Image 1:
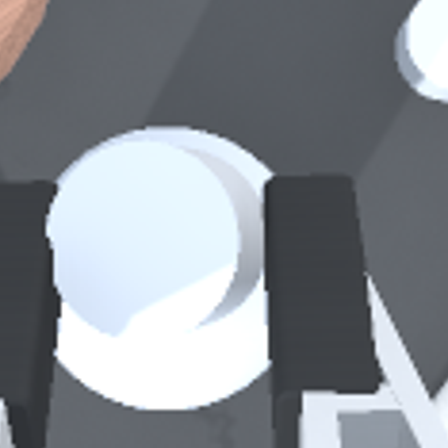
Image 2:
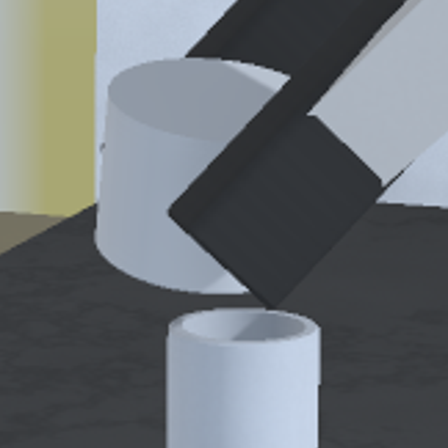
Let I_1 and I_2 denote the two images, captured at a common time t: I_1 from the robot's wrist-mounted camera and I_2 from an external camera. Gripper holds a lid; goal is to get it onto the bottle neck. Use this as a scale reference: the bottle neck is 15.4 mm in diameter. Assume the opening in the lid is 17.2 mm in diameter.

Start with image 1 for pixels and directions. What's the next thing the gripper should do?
Swing the lid's tail end 13° right and 2° up in the image, pivoting on its leading end. Shift the lid 3.5 mm left and 3.7 mm down in the image. Then push it straight on.

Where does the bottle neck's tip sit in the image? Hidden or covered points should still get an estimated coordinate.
(154, 269)

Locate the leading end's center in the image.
(181, 238)

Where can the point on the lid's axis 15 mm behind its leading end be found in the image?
(144, 241)

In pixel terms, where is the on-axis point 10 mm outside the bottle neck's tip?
(150, 269)

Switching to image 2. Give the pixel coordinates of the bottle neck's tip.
(244, 325)

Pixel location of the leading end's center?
(201, 248)

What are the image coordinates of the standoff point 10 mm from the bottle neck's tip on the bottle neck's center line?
(245, 229)

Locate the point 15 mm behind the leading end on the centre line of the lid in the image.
(215, 113)

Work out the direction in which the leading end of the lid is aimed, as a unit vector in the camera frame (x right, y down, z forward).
[-0.12, 0.89, 0.44]

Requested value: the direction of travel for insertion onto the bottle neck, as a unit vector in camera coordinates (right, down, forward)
[-0.03, 0.97, 0.24]

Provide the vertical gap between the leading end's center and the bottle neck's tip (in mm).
7.4 mm

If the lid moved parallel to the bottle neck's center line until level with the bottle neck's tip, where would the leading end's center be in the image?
(200, 318)

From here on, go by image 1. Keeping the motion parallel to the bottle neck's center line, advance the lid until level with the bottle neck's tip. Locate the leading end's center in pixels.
(183, 239)

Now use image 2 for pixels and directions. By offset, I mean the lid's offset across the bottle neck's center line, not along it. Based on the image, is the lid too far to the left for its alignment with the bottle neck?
Yes
